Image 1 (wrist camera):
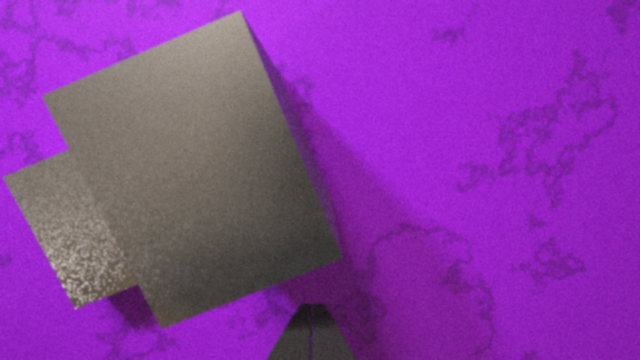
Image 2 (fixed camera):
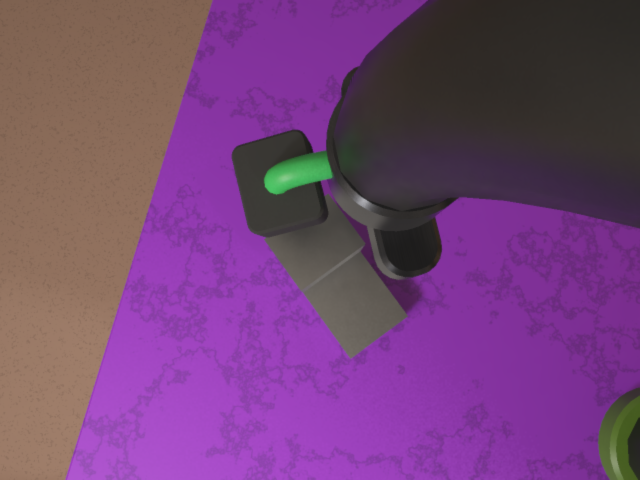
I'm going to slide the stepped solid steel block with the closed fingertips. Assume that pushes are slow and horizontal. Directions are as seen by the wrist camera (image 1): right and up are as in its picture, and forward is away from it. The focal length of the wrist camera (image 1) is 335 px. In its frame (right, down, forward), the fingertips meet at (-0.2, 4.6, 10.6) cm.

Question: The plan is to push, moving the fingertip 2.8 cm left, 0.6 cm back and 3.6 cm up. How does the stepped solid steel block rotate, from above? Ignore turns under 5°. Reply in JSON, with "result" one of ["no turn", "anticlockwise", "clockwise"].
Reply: {"result": "no turn"}
